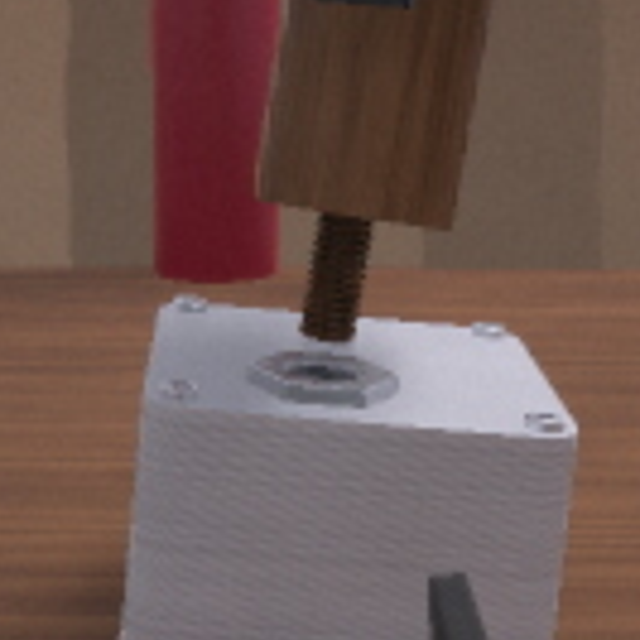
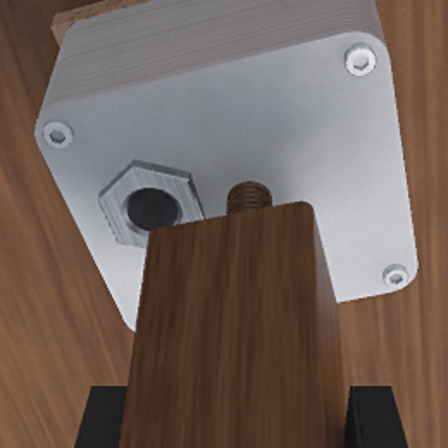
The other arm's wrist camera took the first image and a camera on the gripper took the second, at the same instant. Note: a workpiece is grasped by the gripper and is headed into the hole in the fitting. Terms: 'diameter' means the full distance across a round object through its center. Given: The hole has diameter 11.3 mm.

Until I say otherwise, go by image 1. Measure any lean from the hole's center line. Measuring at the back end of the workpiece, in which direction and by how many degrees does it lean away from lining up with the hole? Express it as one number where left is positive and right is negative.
-4°
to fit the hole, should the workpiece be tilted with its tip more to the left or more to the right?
right
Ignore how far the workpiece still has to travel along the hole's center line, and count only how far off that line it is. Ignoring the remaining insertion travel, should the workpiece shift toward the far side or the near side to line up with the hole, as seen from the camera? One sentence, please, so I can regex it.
It should shift toward the near side.
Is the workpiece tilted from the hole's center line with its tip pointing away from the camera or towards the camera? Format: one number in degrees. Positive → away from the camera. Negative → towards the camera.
2
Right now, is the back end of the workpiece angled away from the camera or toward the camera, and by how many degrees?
Toward the camera, 2 degrees
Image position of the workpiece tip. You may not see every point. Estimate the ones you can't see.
[325, 335]
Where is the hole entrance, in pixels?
[324, 368]
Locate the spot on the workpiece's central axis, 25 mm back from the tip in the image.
[351, 190]
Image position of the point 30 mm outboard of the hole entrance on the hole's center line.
[343, 179]
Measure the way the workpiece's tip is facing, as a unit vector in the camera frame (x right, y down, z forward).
[-0.17, 0.97, 0.16]
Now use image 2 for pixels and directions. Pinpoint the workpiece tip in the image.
[249, 198]
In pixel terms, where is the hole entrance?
[152, 213]
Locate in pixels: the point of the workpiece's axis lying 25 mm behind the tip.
[247, 280]
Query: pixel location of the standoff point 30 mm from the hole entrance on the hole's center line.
[140, 305]
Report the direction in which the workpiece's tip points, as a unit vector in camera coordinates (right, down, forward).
[0.02, -0.78, 0.63]
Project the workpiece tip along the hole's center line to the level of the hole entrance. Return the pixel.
[249, 197]
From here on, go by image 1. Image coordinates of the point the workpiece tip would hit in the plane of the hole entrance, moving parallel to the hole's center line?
[325, 338]
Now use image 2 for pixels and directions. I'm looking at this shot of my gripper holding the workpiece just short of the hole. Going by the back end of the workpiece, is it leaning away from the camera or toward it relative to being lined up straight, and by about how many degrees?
Away from the camera, 4°
